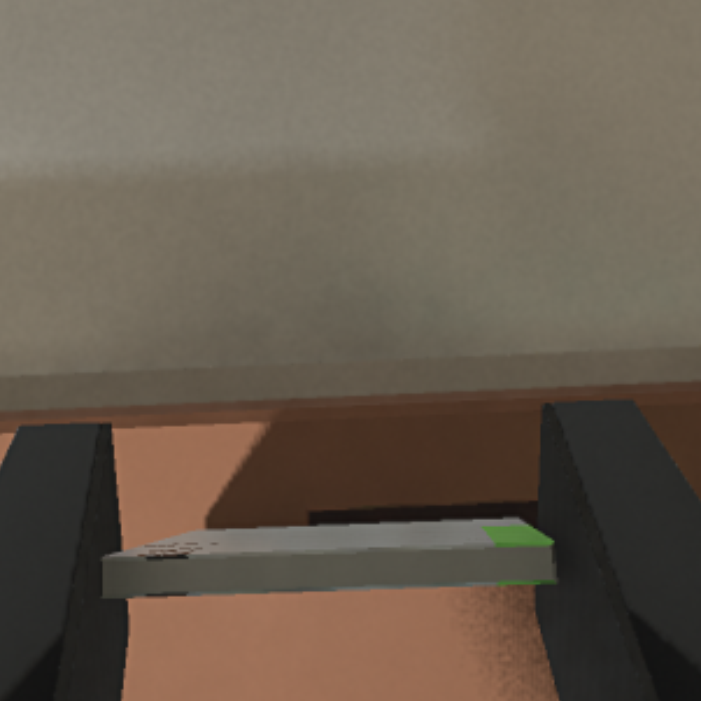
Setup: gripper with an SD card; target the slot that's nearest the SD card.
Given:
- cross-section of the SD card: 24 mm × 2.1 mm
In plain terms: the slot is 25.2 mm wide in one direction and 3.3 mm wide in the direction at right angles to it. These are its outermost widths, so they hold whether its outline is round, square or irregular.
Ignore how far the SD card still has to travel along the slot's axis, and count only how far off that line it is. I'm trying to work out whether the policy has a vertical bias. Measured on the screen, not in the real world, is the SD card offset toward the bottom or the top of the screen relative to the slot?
Bottom
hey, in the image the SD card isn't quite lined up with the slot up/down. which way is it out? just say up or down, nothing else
down
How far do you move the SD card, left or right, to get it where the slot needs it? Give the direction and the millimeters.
9.2 mm right
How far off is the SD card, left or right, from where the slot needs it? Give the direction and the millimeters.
9.2 mm left
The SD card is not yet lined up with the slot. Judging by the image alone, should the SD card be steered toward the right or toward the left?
Toward the right
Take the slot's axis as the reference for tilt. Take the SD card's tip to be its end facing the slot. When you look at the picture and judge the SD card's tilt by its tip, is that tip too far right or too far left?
The tip is too far right.
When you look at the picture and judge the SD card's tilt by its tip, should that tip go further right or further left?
The tip should go further left.
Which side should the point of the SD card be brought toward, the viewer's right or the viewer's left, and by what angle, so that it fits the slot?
The viewer's left, 6°
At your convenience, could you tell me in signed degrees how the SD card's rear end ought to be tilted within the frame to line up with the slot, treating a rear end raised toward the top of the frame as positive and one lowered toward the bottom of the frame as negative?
-4°
